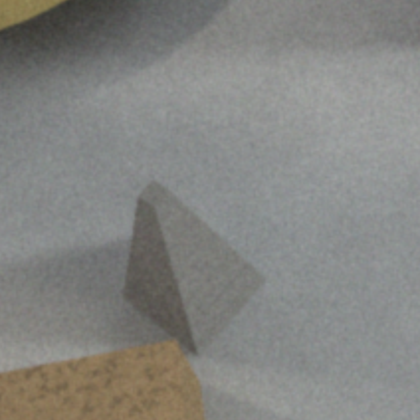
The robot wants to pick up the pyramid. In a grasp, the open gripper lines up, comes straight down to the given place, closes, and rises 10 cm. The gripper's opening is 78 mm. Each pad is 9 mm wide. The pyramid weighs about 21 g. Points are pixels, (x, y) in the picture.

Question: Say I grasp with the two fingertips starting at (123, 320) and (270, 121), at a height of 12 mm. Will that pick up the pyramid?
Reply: Yes
